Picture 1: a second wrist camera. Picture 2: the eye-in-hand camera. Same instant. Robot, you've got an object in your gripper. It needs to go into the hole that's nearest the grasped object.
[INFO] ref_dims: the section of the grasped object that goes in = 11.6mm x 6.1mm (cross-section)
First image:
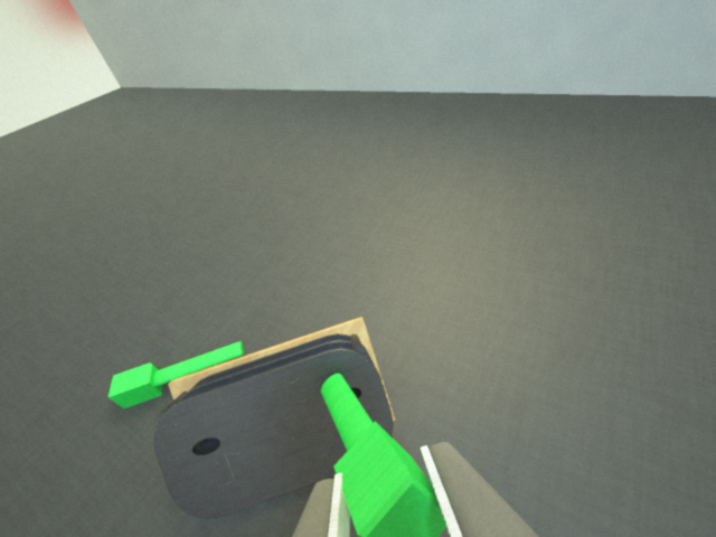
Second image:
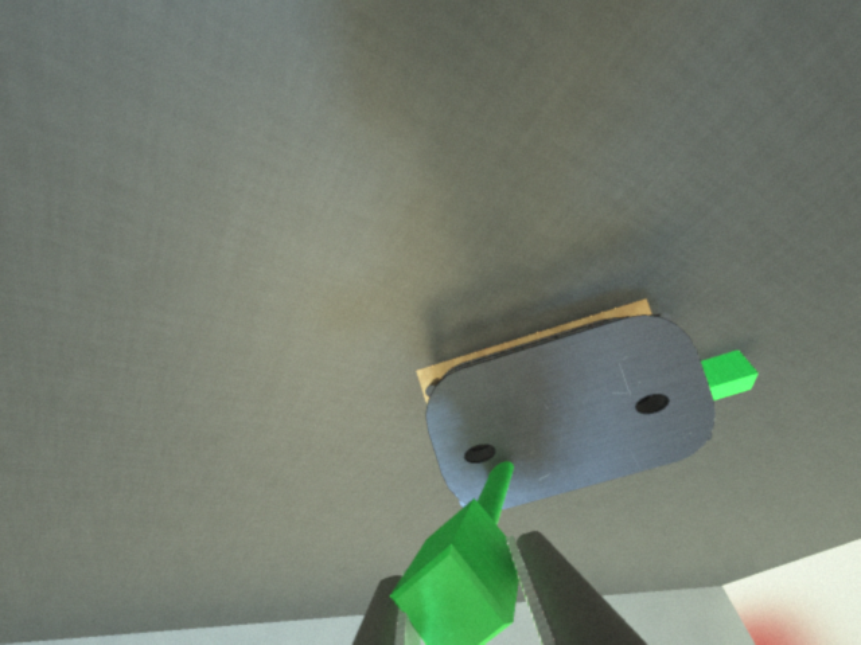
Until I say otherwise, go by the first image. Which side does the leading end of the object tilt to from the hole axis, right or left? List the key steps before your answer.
Leading end at (331, 383)
50 mm back along its center line: (363, 443)
If it were straight, that would be at (335, 440)
The difference has a component of 27.6 px right
At about 3.25 px/mm, that's 27.6 / 3.25 = 8.5 mm
Its rear end leans asin(8.5 / 50) = 10° that way, so its leading end points left
So: left

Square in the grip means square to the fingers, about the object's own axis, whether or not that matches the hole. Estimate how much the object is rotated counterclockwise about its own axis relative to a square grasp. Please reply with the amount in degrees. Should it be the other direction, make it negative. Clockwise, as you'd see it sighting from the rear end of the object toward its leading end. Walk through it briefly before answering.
Across its leading end, its midline runs from (322, 393) to (340, 374)
Square in the fingers, that would run from (319, 389) to (343, 378)
So it's rolled about 25° counterclockwise
So: 25

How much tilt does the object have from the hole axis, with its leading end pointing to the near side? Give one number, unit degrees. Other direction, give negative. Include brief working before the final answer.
Leading end at (331, 383)
50 mm back along its center line: (363, 443)
If it were straight, that would be at (335, 440)
The difference has a component of 8.9 px to the far side
At about 3.18 px/mm, that's 8.9 / 3.18 = 2.8 mm
Its rear end leans asin(2.8 / 50) = 3° that way, so its leading end points to the near side
So: 3

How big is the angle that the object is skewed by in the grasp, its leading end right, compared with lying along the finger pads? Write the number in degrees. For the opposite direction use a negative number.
-14

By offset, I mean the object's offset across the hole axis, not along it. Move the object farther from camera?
Yes

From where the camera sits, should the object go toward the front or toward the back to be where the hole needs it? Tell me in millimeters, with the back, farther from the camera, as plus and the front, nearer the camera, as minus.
+7.4 mm

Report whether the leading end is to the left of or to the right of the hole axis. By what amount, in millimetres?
6.9 mm left

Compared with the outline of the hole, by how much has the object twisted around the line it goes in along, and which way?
Anticlockwise, 26°.
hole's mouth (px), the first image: (348, 396)
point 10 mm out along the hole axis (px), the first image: (350, 404)
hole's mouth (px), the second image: (479, 453)
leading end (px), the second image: (500, 473)
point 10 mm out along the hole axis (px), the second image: (480, 462)
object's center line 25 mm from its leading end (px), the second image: (492, 496)
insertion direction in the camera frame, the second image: [0.10, 0.02, 0.99]
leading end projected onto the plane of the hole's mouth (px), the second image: (500, 471)
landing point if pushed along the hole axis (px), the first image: (331, 382)

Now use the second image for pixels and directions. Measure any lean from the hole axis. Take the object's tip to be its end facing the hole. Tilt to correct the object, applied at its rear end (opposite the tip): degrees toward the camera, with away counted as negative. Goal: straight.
-3°

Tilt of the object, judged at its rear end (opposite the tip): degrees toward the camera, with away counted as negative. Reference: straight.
3°
